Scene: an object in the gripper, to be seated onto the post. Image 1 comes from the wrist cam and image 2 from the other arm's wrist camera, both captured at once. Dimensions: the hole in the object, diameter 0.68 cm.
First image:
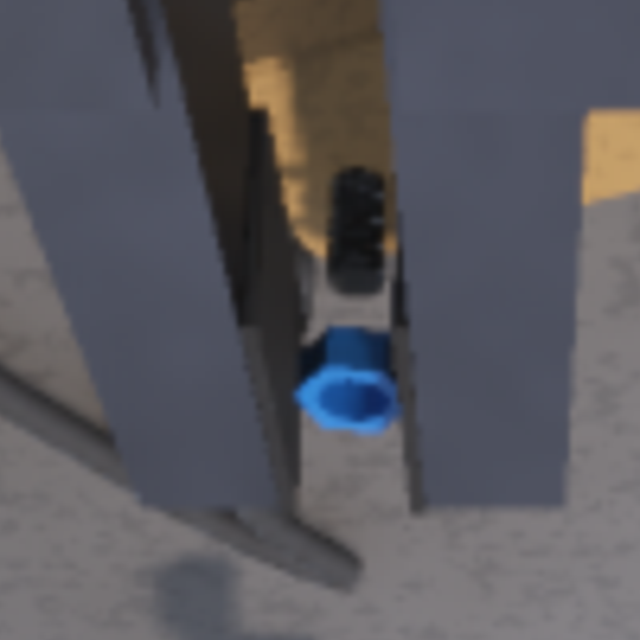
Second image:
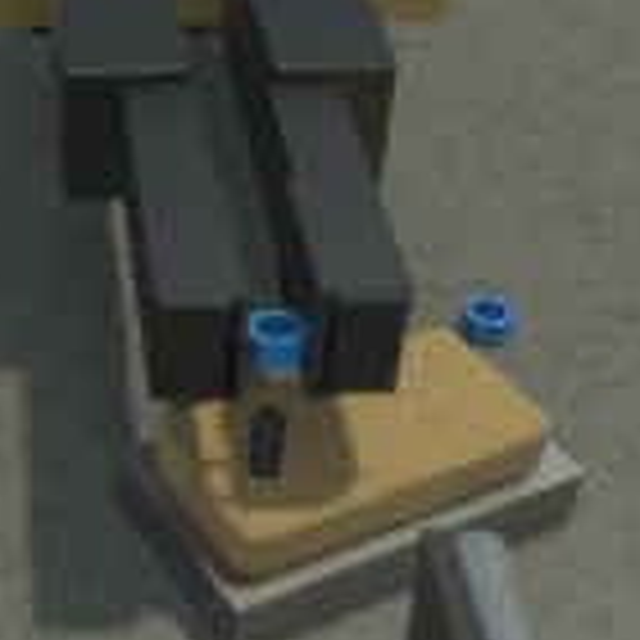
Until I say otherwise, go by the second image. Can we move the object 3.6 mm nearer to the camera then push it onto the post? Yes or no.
No. Tilt the object's tail end 3.5 degrees to the right and 5.7 degrees nearer to the camera, pivoting on its leading end. Then make that move, and push it straight on.
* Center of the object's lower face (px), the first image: (357, 356)
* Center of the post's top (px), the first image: (356, 283)
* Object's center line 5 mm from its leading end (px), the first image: (353, 399)
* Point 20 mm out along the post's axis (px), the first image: (350, 466)
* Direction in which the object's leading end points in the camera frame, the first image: [0.04, -0.89, 0.46]
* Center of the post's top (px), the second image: (269, 417)
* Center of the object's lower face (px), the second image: (275, 353)
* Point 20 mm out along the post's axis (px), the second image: (280, 319)
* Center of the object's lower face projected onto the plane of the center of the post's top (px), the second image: (270, 402)
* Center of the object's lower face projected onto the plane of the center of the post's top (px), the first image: (360, 263)
